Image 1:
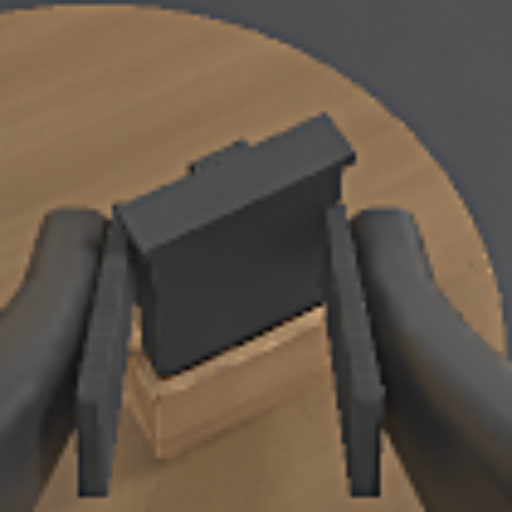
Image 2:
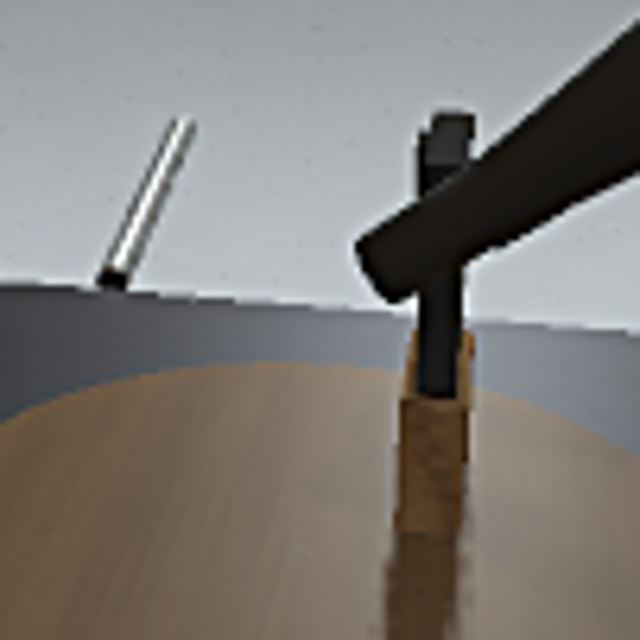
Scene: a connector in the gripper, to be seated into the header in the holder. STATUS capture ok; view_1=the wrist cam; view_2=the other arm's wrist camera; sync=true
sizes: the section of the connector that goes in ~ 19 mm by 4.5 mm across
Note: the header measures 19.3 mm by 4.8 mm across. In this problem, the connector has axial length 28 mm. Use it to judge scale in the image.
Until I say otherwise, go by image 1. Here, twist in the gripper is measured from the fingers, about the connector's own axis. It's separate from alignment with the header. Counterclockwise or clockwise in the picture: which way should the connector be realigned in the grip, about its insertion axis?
clockwise

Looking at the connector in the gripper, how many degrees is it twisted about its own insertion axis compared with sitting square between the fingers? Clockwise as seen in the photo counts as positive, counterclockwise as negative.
-29°
